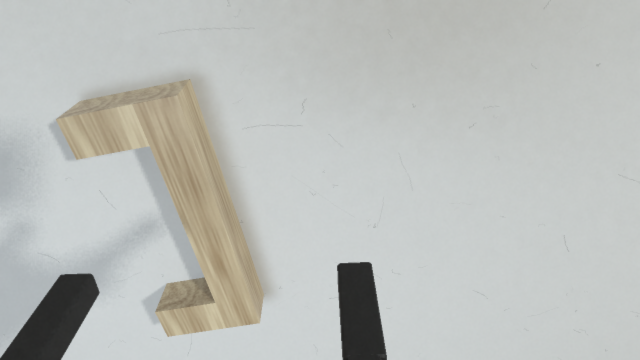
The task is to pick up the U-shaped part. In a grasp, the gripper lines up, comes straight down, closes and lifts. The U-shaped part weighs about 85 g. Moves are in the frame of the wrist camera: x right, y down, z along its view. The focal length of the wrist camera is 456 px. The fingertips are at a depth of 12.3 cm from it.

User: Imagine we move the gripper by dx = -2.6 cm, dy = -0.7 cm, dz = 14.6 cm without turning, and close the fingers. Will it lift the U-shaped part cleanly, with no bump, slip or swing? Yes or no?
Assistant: Yes

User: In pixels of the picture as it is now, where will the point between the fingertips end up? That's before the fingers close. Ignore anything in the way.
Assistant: (227, 213)

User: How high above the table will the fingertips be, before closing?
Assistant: 1.2 cm
